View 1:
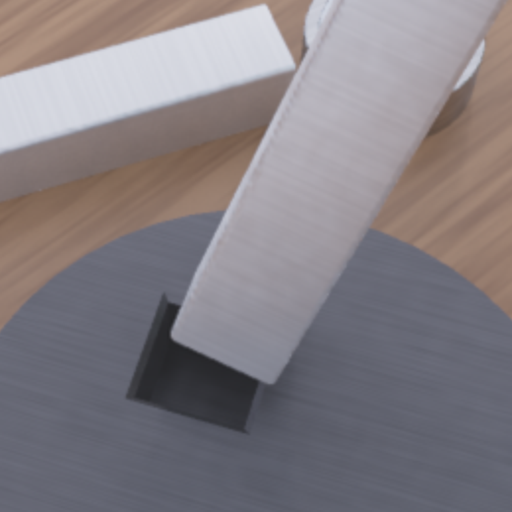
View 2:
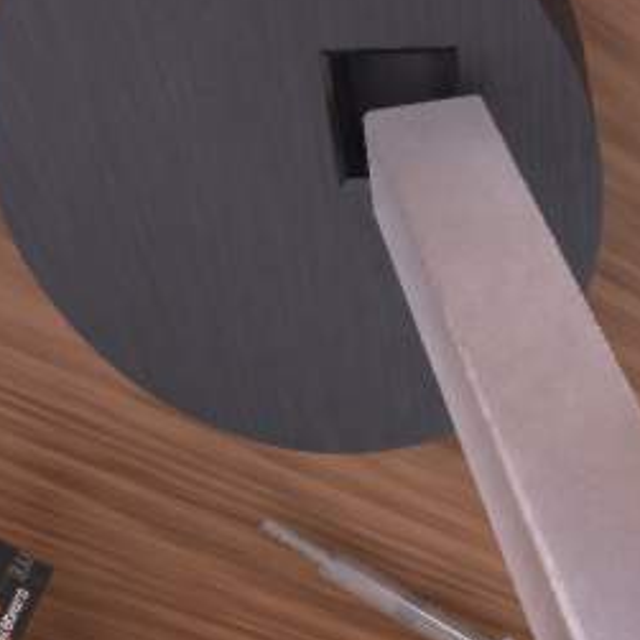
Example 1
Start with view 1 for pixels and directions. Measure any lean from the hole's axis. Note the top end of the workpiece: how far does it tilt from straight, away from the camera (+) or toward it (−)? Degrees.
15°
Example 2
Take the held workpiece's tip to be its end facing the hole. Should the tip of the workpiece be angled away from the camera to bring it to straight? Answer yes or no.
yes
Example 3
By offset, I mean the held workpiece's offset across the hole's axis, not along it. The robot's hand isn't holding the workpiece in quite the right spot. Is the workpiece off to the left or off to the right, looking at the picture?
It's off to the right.
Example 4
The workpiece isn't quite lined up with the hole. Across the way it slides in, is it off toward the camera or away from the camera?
away
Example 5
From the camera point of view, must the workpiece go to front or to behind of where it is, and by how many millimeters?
To front, 4.3 mm
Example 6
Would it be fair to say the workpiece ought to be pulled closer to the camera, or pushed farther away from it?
pulled
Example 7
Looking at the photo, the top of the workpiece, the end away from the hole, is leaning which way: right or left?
right
